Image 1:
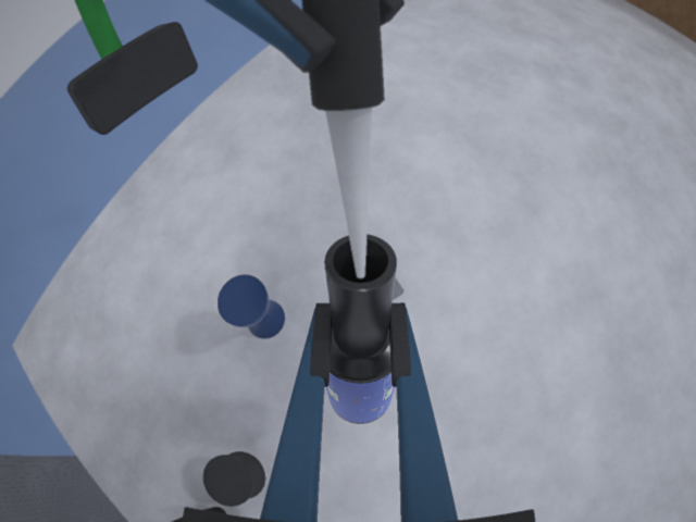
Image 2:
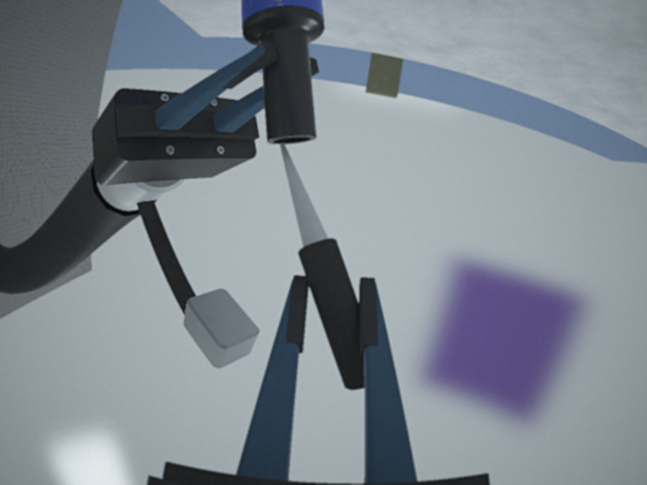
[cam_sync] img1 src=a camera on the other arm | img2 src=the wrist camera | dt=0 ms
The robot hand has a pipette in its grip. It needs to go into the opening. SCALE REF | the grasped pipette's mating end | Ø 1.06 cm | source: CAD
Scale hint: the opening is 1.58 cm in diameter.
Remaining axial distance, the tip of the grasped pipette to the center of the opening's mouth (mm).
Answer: 0.5 mm
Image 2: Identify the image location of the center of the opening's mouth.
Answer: (291, 140)
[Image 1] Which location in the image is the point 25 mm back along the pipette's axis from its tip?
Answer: (354, 188)
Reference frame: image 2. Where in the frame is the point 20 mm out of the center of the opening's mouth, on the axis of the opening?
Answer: (296, 188)
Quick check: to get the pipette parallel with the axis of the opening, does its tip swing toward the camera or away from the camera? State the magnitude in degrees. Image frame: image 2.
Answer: Toward, 17°
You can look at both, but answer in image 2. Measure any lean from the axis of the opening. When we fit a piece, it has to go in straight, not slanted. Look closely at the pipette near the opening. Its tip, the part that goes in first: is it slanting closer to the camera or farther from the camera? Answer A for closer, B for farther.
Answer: B
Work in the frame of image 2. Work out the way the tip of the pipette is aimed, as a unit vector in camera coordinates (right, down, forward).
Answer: [-0.33, -0.94, 0.13]
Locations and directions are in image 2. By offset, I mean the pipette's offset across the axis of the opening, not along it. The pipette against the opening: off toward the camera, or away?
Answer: away
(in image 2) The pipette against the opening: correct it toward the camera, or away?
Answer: toward the camera
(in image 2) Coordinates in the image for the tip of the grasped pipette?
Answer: (282, 144)
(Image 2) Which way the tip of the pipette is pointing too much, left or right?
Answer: It points too much to the left.
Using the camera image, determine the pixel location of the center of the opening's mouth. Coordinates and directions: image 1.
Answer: (360, 259)
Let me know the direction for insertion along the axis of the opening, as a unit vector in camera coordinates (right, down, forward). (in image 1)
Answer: [0.03, 0.61, 0.79]
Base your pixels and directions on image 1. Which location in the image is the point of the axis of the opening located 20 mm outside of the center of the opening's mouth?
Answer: (360, 209)
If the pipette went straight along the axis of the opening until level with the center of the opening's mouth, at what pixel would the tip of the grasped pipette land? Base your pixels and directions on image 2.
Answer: (281, 142)
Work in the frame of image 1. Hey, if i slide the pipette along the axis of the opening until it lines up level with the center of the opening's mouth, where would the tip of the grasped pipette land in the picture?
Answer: (360, 276)
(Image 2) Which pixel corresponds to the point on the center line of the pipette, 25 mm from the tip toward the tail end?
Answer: (300, 197)
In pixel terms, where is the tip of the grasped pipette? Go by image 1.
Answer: (360, 275)
